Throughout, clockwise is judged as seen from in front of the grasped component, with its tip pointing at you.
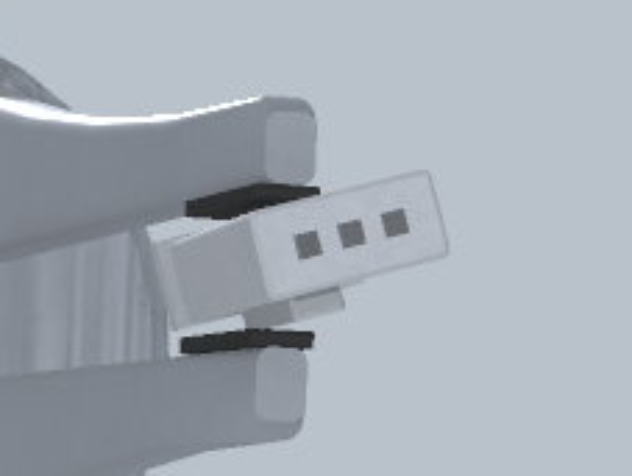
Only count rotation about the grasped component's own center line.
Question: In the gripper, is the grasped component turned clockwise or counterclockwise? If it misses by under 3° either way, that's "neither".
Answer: counterclockwise
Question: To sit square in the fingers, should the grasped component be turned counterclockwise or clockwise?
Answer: clockwise
